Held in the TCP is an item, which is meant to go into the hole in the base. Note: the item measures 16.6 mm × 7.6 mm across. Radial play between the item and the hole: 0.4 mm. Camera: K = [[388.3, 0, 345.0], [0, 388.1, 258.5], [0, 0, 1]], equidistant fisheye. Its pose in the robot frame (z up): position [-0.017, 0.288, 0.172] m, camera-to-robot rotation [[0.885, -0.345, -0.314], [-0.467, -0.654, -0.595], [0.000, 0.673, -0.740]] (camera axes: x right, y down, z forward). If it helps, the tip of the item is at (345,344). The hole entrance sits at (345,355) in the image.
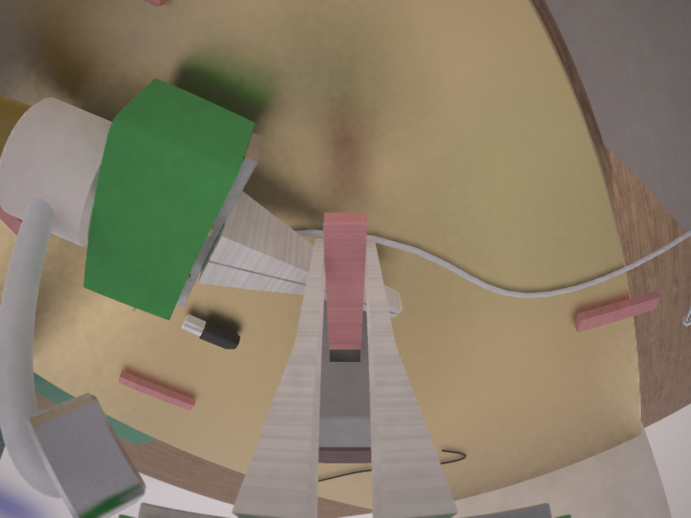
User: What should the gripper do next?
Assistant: It's lined up and straight, so guide it straight in.
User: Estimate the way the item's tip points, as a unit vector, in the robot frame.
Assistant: [-0.47, -0.88, 0.00]
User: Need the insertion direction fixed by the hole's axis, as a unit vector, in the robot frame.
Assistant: [-0.47, -0.88, 0.00]
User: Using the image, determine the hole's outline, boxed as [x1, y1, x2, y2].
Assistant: [329, 349, 360, 361]
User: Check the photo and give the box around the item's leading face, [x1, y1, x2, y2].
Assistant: [330, 339, 359, 349]
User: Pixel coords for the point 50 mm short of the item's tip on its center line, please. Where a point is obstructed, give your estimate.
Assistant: (345,278)
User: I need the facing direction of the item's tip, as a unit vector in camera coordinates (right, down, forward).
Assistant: [0.00, 0.74, 0.67]
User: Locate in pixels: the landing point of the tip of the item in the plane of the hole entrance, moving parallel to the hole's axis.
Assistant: (344,355)
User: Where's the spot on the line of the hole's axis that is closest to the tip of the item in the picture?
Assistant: (345,344)
